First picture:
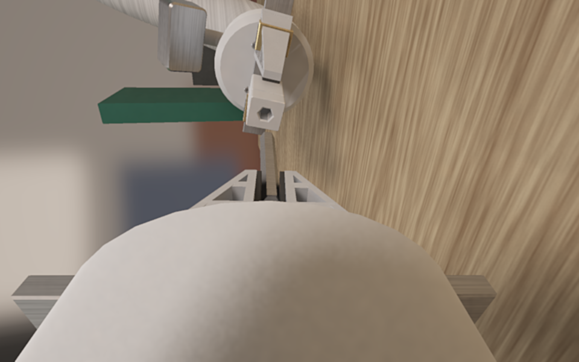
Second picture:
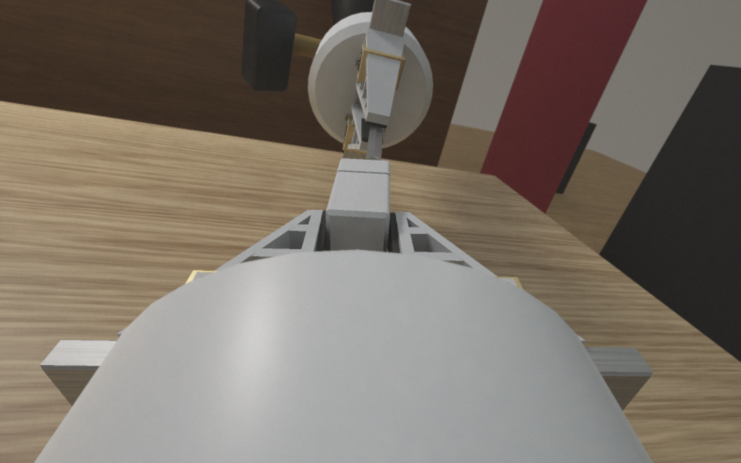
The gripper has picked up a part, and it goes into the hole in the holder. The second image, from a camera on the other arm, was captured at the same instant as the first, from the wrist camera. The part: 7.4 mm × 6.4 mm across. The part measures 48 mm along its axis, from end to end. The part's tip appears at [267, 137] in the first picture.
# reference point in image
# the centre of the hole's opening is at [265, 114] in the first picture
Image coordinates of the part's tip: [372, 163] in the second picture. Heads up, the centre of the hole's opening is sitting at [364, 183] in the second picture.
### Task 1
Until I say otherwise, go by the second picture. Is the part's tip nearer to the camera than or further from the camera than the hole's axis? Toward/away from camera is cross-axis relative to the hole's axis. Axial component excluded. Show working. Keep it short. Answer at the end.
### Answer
The second picture: leading end at [372, 163], hole at [364, 183]
The first picture: leading end at [267, 137], hole at [265, 114]
Let g be the gap along the axis, d the offset away from the second picture's camera, and s the offset to the right in the second picture
s ≈ 2.5 mm
In the second picture it looks 8.6 mm out along the axis: 0.47 g - 0.88 d + 0.02 s = 8.6
In the first picture it looks 0.5 mm across the axis (right is positive): 0.99 d - 0.17 s = 0.5
Solving: g = 19.9 mm, d = 0.9 mm
=> further
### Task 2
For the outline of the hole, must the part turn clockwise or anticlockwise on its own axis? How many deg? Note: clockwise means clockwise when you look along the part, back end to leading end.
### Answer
clockwise, 6 degrees
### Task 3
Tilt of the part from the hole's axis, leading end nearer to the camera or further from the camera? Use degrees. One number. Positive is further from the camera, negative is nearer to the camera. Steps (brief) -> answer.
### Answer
Leading end at [372, 163]
30 mm back along its center line: [375, 137]
If it were straight, that would be at [375, 137]
The difference has a component of 0.5 px further from the camera
At about 1.99 px/mm, that's 0.5 / 1.99 = 0.3 mm
Its back end leans asin(0.3 / 30) = 1° that way, so its leading end points nearer to the camera
=> -1
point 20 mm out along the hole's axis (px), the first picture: [266, 132]
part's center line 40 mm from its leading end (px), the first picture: [270, 188]
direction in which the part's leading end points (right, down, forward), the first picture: [-0.09, -0.63, 0.78]
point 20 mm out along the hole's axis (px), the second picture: [367, 160]
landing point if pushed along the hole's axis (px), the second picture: [370, 186]
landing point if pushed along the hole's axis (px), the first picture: [266, 118]
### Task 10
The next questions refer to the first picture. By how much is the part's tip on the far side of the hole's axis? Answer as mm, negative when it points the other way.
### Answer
2.6
